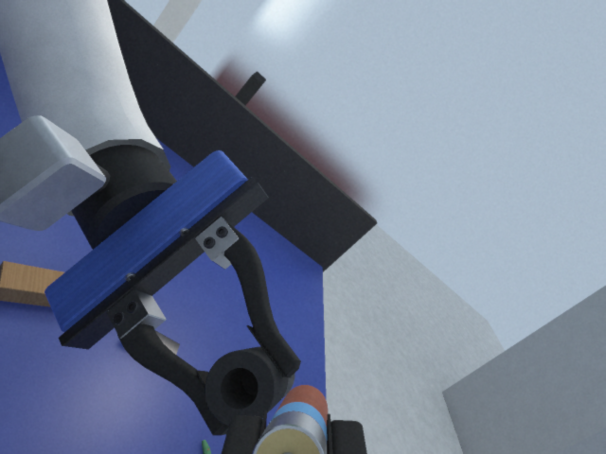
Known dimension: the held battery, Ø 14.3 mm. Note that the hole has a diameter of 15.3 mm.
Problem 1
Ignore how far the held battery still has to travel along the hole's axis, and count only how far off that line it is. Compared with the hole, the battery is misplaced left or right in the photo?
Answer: Right
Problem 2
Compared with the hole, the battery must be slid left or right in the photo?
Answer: Left
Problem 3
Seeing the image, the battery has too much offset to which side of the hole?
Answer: The right
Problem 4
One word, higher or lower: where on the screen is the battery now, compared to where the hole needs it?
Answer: lower
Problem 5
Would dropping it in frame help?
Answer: No
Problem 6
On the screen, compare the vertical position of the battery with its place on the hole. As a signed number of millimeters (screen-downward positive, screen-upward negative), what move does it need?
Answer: -1.5 mm
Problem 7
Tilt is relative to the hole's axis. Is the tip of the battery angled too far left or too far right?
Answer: Too far left
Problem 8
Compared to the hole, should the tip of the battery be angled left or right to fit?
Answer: Right.
